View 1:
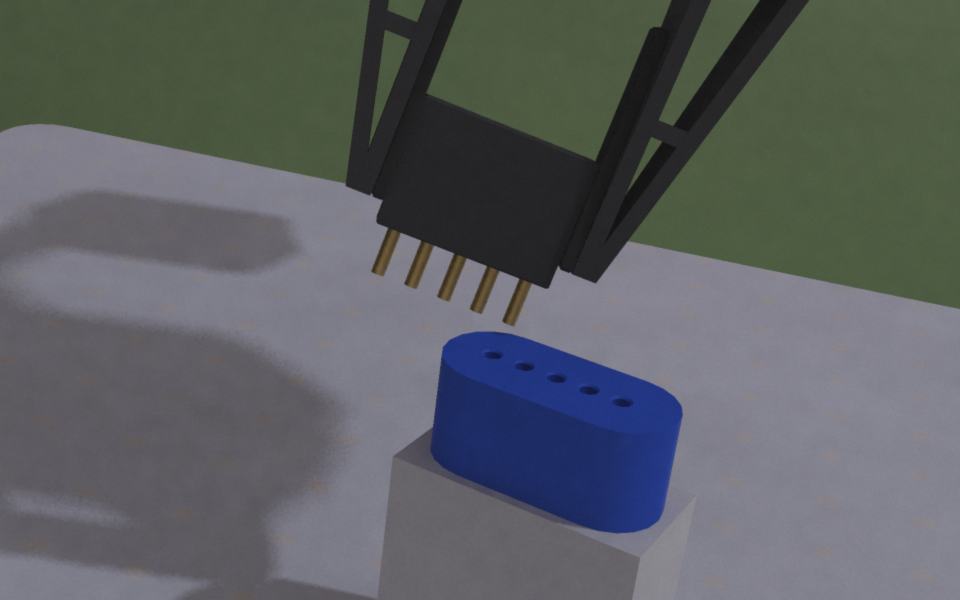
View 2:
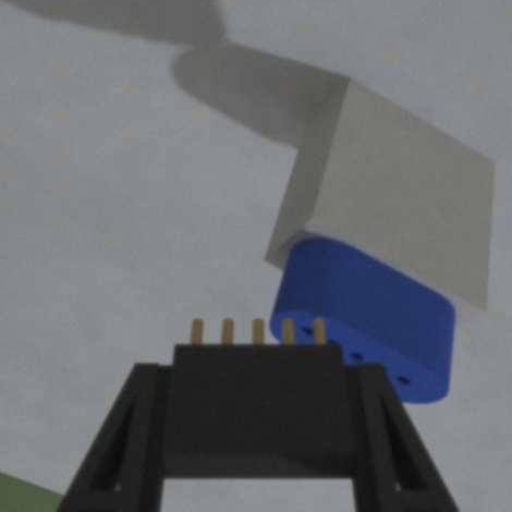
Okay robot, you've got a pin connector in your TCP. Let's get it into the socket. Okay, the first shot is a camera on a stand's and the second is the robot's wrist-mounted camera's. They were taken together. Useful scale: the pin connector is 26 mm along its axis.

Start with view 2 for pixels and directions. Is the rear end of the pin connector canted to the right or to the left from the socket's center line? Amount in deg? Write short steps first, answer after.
Leading end at (258, 322)
20 mm back along its center line: (258, 426)
If it were straight, that would be at (223, 439)
The difference has a component of 31.9 px to the right
At about 6.8 px/mm, that's 31.9 / 6.8 = 4.7 mm
Its rear end leans asin(4.7 / 20) = 14° that way, so its leading end points to the left
Answer: right, 14°
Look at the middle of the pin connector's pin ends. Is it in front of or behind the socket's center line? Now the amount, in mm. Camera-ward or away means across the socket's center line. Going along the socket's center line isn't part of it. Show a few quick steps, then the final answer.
View 2: leading end at (258, 322), socket at (355, 356)
View 1: leading end at (443, 298), socket at (555, 377)
Let g be the gap along the axis, d the offset away from view 2's camera, and s the offset to the right in view 2
s ≈ -17.7 mm
In view 2 it looks -1.7 mm out along the axis: 0.89 g + 0.45 d + 0.03 s = -1.7
In view 1 it looks 8.6 mm out along the axis: 0.89 g - 0.46 d = 8.6
Solving: g = 4.1 mm, d = -10.7 mm
Answer: in front, 10.7 mm
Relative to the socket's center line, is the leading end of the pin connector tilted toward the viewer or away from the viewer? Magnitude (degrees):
away, 16°
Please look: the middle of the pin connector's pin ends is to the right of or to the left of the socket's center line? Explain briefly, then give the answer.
Leading end at (258, 322), socket at (355, 356)
Gap along the axis ≈ 4.2 mm
Pushed straight in, it lands at (264, 300)
Its miss has a component of 101.5 px to the left
Scale that way ≈ 5.74 px/mm
Offset = 101.5 / 5.74 = 17.7 mm
Answer: left
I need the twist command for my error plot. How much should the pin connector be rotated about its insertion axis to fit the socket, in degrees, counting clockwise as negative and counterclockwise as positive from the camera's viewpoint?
-29°
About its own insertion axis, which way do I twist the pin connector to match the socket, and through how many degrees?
Clockwise, through 29 degrees.
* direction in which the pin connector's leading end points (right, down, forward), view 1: [-0.37, 0.92, 0.16]
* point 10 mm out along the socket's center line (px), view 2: (345, 410)
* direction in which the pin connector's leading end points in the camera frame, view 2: [0.00, -0.51, 0.86]
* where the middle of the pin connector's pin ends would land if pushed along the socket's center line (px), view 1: (440, 324)
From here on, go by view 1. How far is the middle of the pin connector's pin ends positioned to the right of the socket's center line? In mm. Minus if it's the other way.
-17.3
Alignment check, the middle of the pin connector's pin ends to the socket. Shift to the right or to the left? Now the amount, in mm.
right, 17.3 mm
